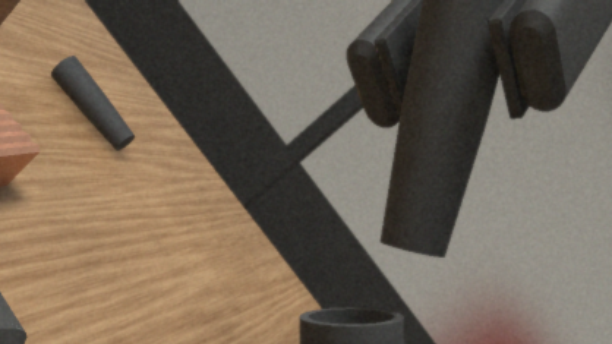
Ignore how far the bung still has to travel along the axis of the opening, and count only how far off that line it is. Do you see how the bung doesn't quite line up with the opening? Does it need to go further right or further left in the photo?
It needs to go further left.

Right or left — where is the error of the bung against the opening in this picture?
Right

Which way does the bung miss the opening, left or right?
right

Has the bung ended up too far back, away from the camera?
Yes

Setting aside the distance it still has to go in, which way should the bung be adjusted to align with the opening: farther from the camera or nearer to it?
Nearer

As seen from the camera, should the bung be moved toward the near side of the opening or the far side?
near

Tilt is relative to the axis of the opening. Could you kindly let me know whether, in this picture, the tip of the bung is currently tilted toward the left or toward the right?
The tip is tilted toward the left.

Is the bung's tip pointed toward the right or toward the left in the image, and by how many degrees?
Toward the left, 12.1°
